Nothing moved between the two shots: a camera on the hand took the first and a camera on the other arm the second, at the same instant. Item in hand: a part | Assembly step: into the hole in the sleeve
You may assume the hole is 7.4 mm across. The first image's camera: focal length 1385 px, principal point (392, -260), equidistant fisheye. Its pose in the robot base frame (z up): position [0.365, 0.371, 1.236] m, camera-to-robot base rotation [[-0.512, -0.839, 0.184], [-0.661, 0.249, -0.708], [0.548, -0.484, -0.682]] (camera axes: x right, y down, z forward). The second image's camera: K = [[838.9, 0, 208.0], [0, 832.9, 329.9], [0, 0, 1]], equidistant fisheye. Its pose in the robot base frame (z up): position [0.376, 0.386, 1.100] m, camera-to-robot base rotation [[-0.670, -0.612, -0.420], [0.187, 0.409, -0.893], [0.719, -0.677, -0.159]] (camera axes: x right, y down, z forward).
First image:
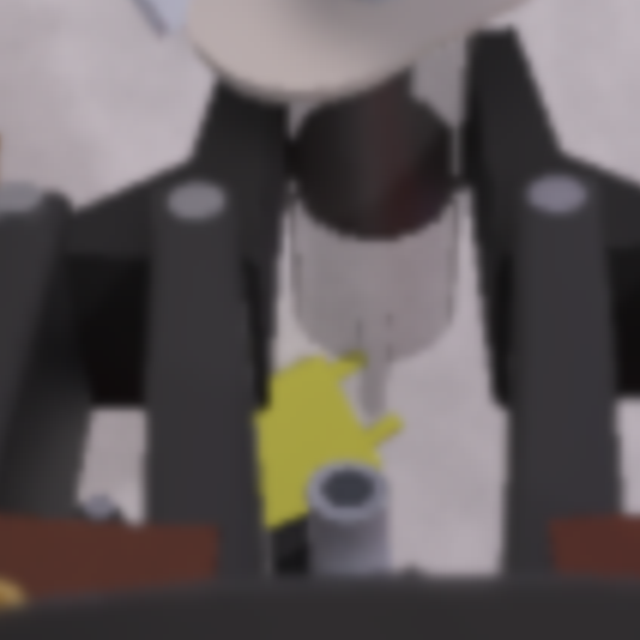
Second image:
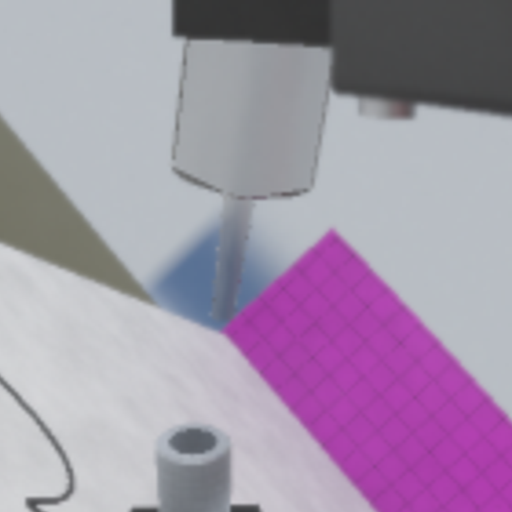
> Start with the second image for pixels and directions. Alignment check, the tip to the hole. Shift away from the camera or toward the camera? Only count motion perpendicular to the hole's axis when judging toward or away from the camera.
Toward
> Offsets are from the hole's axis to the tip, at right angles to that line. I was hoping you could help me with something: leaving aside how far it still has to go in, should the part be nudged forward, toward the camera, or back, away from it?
forward
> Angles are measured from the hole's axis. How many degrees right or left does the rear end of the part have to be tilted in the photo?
7° left.
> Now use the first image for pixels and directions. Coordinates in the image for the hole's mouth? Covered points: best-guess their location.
(347, 488)
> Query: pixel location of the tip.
(373, 405)
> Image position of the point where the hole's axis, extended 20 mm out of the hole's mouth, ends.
(342, 391)
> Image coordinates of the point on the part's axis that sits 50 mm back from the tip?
(375, 124)
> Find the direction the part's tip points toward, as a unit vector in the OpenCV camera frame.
[-0.01, 0.89, 0.46]
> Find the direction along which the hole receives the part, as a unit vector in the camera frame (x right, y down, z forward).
[0.01, 0.95, 0.32]
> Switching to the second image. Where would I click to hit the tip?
(222, 316)
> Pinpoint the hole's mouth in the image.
(193, 441)
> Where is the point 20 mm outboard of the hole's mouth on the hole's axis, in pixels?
(190, 321)
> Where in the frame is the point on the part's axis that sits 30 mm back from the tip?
(251, 111)
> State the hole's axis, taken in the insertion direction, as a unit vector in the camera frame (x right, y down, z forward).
[0.01, 0.91, 0.42]
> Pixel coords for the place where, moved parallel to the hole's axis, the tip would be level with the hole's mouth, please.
(223, 436)
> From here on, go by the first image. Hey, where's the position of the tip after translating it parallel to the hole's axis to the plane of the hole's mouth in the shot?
(376, 503)
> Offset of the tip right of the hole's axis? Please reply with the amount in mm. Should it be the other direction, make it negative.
3.8
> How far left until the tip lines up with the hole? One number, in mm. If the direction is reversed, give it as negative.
3.8
